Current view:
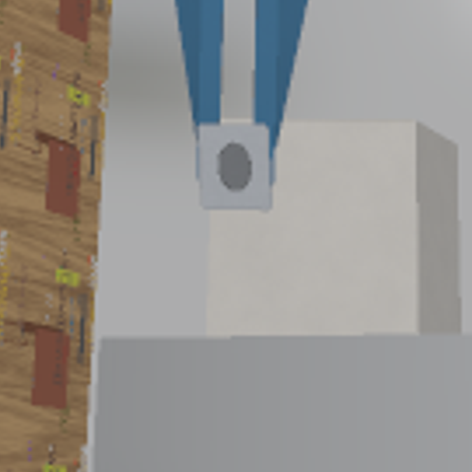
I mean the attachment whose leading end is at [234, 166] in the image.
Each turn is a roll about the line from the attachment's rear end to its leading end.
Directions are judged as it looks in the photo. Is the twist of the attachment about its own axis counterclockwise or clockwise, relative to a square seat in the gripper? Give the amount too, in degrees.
Counterclockwise, 4 degrees
